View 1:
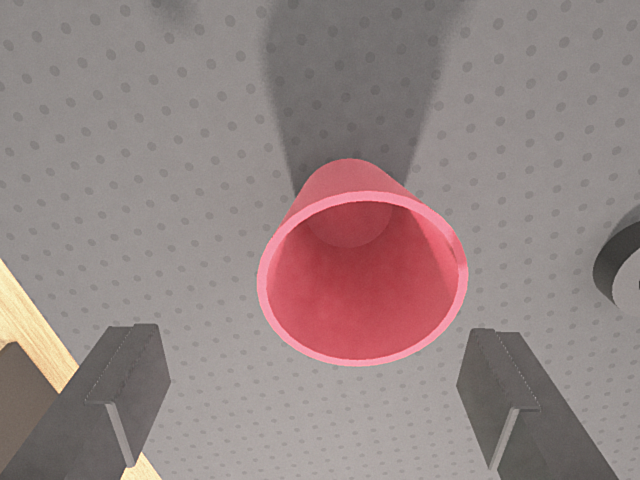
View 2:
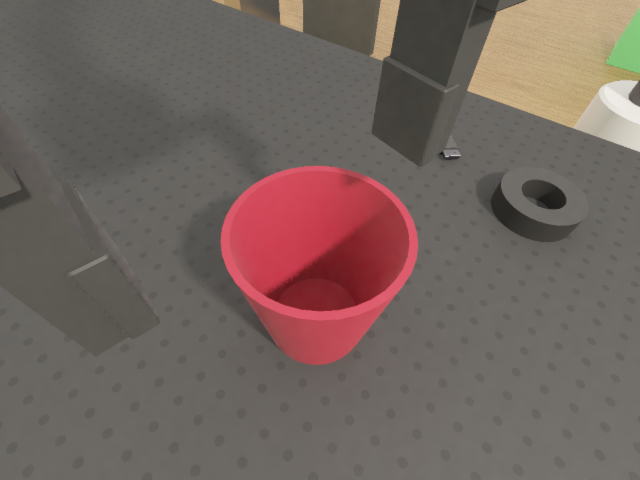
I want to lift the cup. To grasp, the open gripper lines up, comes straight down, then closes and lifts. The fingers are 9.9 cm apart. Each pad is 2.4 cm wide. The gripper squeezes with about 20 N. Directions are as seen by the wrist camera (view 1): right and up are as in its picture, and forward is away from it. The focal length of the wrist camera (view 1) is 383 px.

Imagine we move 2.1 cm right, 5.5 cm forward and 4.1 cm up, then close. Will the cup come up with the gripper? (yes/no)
yes

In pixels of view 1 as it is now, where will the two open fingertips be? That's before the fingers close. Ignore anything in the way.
(255, 233) and (462, 236)
